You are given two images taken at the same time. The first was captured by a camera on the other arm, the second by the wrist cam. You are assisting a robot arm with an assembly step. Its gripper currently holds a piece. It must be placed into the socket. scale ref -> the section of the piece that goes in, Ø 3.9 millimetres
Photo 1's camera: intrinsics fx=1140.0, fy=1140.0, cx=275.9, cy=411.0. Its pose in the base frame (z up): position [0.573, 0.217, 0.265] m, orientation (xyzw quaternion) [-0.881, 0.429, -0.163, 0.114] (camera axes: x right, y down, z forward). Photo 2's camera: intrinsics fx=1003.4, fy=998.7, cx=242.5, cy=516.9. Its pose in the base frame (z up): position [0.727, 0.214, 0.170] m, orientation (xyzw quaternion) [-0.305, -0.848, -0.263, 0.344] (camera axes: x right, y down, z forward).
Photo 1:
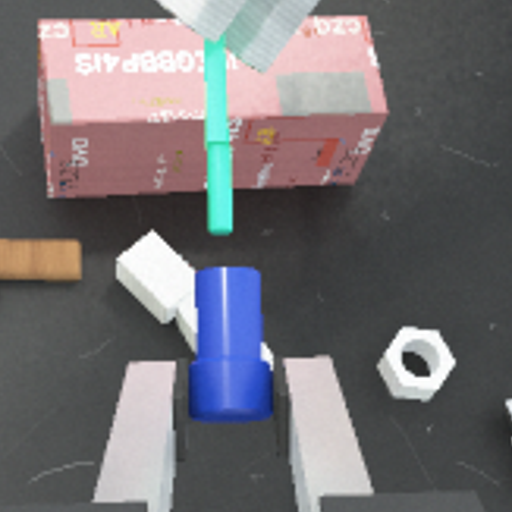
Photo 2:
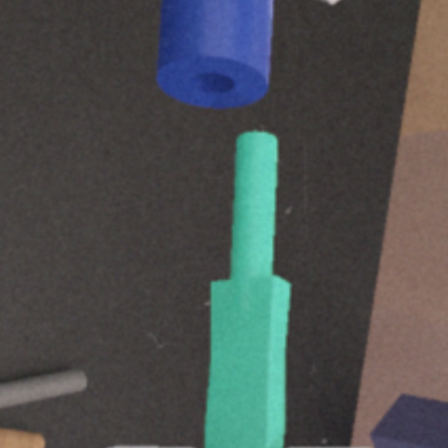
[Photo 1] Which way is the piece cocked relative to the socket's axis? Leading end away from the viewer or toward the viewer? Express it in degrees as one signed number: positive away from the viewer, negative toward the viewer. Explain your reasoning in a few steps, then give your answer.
Leading end at (221, 231)
20 mm back along its center line: (217, 112)
If it were straight, that would be at (218, 113)
The difference has a component of 0.5 px toward the viewer
At about 2.36 px/mm, that's 0.5 / 2.36 = 0.2 mm
Its back end leans asin(0.2 / 20) = 1° that way, so its leading end points away from the viewer
So: 1
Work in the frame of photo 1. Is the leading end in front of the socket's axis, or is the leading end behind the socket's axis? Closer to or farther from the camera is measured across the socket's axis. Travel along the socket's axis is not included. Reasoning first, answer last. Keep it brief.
Photo 1: leading end at (221, 231), socket at (227, 274)
Photo 2: leading end at (257, 139), socket at (212, 83)
Let g be the gap along the axis, d the offset away from photo 1's camera, and s the offset to the right in photo 1
s ≈ -0.8 mm
In photo 1 it looks 7.1 mm out along the axis: 0.97 g - 0.25 d = 7.1
In photo 2 it looks 4.6 mm across the axis (right is positive): -0.84 d - 0.54 s = 4.6
Solving: g = 6.0 mm, d = -5.0 mm
So: in front
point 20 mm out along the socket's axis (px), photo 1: (224, 159)
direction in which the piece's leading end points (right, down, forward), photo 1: [0.04, 0.99, -0.12]
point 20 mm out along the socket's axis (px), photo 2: (200, 285)
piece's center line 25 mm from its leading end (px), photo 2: (245, 398)
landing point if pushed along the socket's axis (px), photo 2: (260, 77)
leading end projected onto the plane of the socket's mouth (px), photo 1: (222, 267)
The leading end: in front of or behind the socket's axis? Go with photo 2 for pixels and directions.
in front
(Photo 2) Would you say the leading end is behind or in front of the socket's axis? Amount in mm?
in front, 1.9 mm
